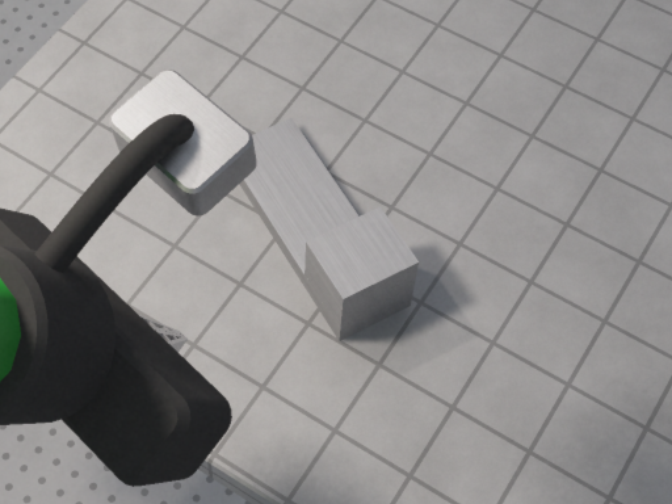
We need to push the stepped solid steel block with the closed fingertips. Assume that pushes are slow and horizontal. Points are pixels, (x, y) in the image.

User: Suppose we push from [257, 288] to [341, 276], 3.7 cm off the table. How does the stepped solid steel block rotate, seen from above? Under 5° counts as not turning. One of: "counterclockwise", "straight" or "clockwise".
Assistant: counterclockwise
